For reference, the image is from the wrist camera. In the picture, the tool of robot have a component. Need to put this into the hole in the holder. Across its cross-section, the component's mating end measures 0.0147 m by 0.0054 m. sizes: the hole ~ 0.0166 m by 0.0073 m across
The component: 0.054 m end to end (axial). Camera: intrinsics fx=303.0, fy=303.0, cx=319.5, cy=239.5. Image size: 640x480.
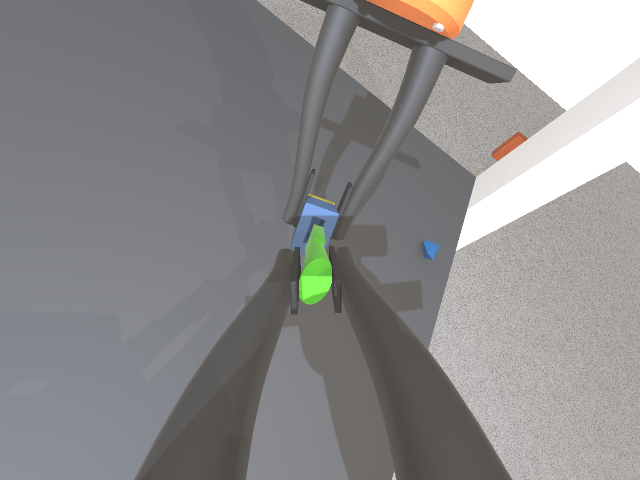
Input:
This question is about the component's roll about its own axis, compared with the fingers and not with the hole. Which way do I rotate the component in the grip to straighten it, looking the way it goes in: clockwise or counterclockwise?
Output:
counterclockwise

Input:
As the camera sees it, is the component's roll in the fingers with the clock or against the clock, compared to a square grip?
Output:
with the clock
